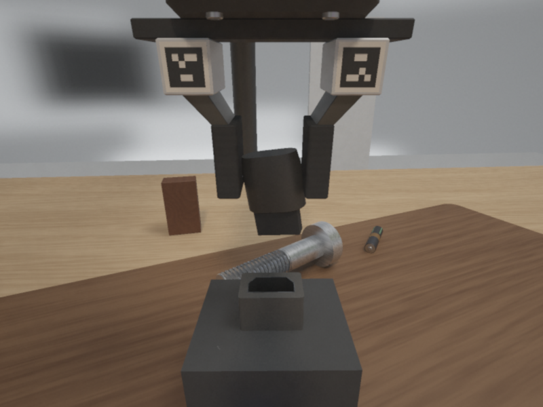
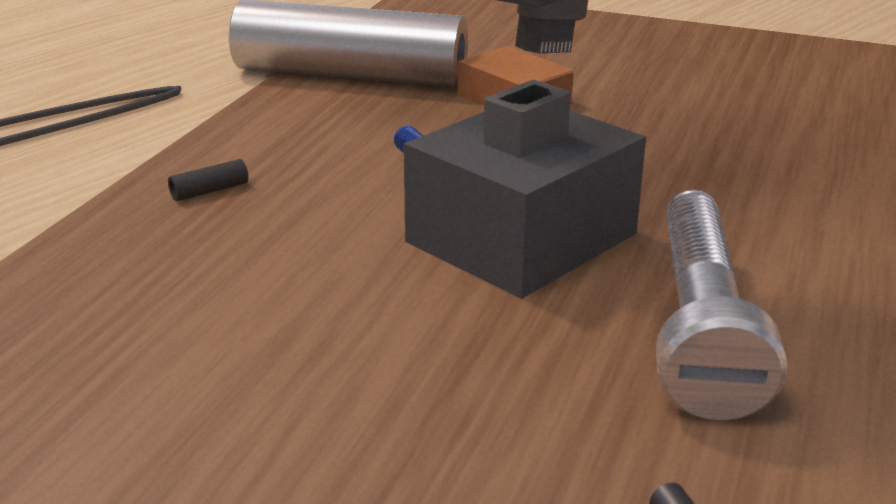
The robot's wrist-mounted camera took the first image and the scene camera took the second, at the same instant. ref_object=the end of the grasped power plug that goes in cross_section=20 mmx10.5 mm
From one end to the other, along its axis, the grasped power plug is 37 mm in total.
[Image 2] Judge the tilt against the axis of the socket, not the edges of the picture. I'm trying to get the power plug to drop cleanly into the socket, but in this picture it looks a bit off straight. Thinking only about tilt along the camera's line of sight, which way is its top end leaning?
Away from the camera

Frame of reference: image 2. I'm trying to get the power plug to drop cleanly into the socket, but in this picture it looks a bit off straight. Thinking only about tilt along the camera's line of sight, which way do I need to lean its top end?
Toward the camera

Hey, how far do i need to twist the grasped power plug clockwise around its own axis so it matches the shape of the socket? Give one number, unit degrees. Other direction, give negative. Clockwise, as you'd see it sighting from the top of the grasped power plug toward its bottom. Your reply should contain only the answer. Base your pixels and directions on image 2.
-15

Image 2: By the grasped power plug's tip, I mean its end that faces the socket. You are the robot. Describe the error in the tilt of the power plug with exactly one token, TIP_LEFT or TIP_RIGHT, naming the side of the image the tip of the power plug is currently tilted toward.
TIP_LEFT

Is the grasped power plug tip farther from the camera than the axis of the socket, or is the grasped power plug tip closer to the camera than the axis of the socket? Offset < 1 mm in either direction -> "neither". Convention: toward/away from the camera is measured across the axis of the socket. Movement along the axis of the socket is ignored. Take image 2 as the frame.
closer

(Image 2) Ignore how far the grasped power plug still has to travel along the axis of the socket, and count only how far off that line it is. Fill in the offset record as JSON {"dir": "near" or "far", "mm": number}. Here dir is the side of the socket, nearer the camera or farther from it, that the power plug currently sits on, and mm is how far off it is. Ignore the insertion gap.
{"dir": "near", "mm": 11.2}

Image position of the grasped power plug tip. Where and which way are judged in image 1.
[281, 230]

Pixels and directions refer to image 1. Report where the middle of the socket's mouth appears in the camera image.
[271, 284]

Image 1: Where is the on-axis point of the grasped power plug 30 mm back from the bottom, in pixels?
[271, 168]

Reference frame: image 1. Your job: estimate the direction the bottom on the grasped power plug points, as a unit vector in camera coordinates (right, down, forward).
[0.15, 0.92, 0.36]

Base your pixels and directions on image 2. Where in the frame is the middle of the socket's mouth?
[527, 95]

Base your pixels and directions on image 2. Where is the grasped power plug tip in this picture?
[546, 49]

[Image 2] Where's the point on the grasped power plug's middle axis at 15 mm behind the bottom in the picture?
[552, 7]

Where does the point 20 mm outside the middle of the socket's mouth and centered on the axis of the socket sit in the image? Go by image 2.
[530, 43]

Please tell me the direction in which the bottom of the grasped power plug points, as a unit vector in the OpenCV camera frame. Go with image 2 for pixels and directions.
[-0.11, 0.91, 0.40]

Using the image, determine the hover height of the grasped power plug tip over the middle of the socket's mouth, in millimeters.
22.0 mm

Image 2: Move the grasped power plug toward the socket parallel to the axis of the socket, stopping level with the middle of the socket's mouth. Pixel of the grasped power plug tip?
[543, 107]

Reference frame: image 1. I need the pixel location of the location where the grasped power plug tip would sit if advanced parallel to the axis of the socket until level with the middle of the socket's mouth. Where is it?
[281, 270]
